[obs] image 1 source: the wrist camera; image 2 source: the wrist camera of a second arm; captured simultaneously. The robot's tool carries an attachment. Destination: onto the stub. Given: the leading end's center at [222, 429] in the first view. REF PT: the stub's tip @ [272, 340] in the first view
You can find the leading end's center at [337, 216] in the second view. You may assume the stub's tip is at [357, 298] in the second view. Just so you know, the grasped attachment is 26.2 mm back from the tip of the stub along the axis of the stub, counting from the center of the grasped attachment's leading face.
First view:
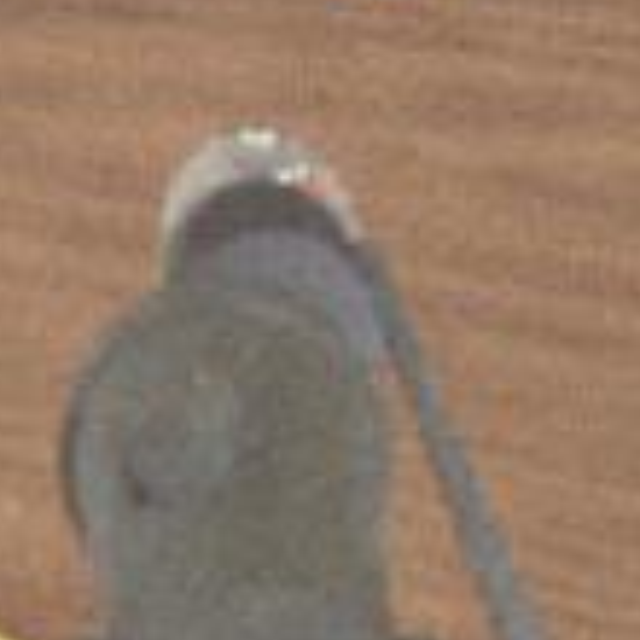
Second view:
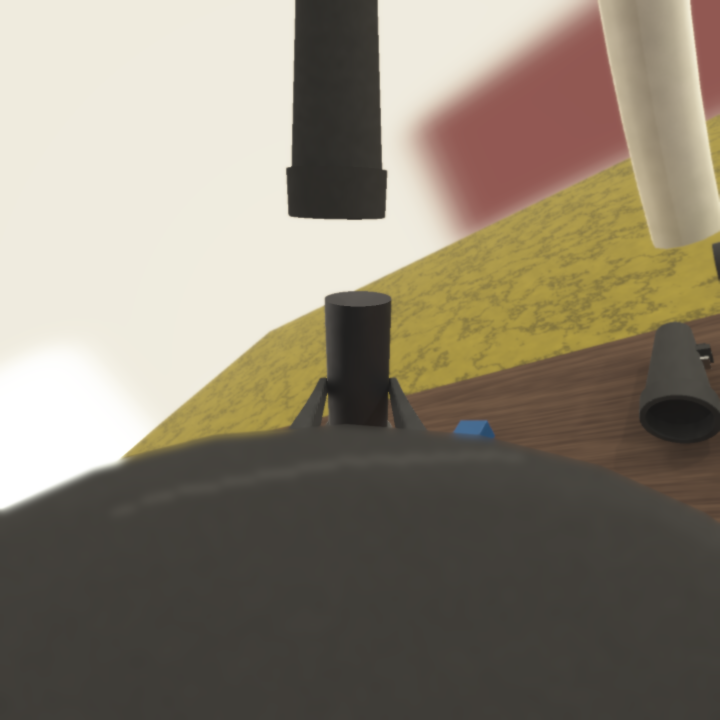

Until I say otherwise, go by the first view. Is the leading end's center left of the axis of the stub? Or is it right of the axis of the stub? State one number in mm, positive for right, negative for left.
-5.4

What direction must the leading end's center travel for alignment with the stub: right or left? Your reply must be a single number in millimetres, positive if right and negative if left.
5.4

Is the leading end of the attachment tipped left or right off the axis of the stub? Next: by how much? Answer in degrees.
2° left

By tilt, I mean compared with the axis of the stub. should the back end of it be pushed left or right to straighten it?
left

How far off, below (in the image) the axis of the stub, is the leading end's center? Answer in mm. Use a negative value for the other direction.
3.8

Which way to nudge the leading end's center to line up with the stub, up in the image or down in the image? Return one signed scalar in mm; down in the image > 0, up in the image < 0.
-3.8

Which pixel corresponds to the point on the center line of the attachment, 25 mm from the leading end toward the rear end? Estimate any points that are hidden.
[231, 497]

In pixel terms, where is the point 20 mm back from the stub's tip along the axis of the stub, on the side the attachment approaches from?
[277, 377]

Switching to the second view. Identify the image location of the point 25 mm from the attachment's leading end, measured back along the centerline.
[337, 124]

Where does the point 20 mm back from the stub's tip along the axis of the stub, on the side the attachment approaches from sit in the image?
[357, 237]

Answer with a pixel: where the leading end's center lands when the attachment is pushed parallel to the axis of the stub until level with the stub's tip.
[339, 299]

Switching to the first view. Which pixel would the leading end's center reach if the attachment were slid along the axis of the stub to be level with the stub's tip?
[221, 376]
